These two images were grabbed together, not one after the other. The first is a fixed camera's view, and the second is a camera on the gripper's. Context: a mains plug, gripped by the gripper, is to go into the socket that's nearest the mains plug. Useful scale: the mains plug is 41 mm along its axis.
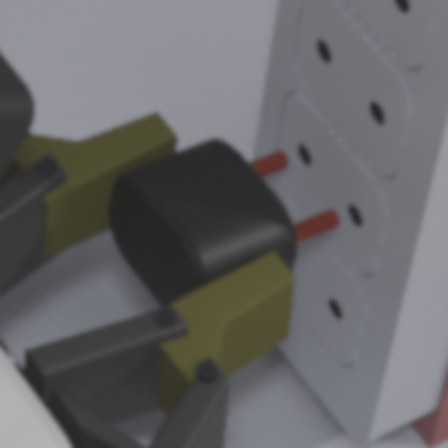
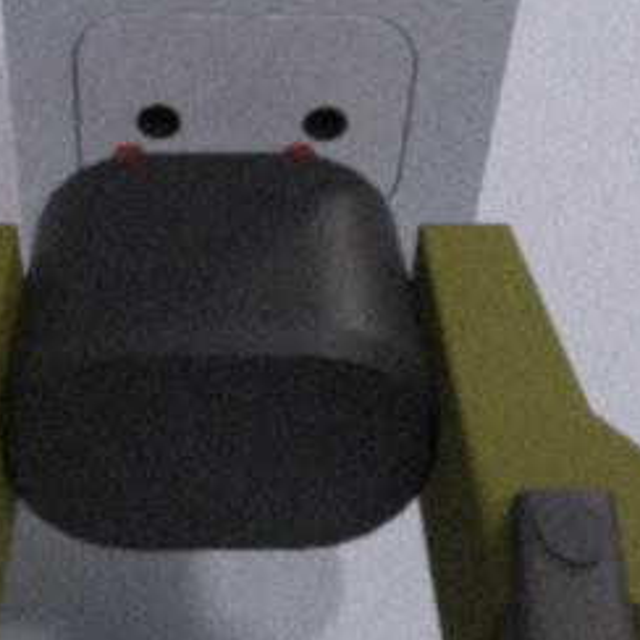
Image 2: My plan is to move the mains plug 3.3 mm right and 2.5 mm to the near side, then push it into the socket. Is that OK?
No. Tilt the mains plug's back end 6° to the far side, pivoting on its leading end. Then make that move, and guide it straight in.
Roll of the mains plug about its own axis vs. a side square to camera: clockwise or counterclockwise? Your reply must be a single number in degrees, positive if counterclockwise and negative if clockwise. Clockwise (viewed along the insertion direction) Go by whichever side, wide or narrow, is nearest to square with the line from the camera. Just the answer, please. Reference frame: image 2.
-1
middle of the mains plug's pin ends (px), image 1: (309,187)
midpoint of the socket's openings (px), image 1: (329,185)
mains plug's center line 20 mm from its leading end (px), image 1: (233,218)
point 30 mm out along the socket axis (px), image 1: (212,240)
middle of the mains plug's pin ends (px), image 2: (214,156)
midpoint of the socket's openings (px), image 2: (242,123)
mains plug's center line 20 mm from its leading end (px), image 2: (216,278)
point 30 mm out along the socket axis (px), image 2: (250,336)
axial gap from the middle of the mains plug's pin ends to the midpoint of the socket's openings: 2.7 mm
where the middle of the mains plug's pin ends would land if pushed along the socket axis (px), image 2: (214,140)
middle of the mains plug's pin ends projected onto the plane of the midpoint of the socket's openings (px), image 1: (320,182)
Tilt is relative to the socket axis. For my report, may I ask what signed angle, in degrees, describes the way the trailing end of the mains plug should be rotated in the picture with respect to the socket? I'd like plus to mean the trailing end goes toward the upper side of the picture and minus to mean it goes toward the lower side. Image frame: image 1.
-3°
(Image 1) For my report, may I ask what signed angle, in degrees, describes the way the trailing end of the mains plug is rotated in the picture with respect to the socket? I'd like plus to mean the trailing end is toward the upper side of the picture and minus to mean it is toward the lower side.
+3°
